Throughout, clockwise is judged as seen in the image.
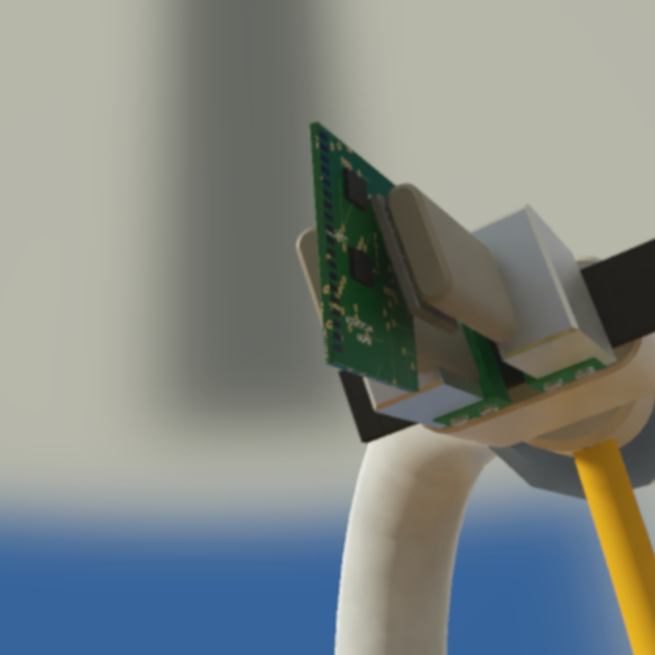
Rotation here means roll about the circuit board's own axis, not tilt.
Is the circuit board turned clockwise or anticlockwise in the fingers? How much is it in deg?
14.9 degrees clockwise
